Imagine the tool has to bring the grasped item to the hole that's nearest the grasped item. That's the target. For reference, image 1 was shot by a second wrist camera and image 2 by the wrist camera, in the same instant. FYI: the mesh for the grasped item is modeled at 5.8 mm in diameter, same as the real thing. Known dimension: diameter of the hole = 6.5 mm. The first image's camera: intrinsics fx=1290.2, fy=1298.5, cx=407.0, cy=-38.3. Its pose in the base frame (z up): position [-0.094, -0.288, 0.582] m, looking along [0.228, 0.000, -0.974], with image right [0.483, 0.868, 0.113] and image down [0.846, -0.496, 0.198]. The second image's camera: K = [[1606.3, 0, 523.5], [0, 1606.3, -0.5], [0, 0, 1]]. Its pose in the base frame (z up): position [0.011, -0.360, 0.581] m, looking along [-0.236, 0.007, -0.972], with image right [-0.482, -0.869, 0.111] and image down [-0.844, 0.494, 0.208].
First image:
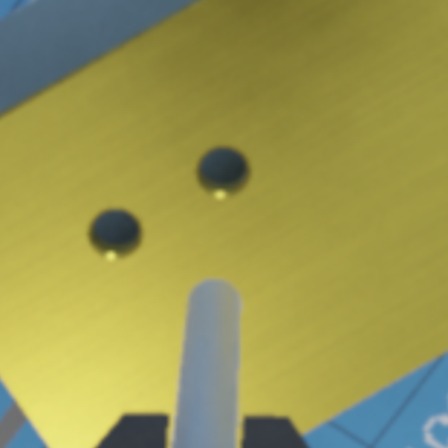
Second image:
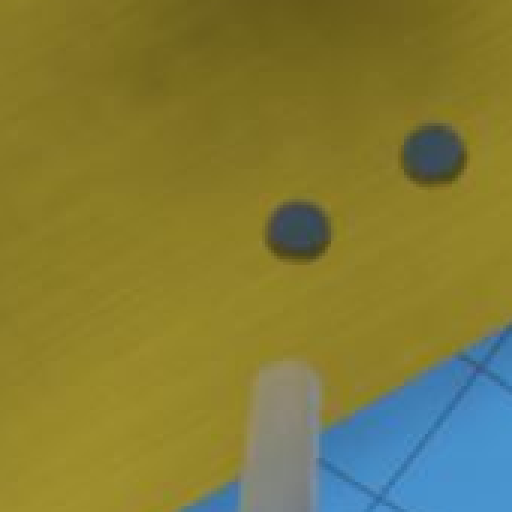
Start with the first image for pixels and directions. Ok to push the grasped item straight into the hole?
Yes. It's lined up and straight, so slide it straight in.
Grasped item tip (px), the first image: (214, 303)
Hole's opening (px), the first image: (223, 171)
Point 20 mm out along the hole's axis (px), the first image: (219, 229)
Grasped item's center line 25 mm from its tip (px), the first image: (205, 429)
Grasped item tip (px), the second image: (286, 391)
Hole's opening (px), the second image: (298, 232)
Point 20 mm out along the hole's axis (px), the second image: (293, 302)
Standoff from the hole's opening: 3.98 cm
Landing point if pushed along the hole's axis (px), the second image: (298, 231)
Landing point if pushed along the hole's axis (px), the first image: (223, 172)
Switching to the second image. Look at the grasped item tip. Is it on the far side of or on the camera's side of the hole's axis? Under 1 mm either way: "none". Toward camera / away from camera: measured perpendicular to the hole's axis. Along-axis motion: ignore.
none
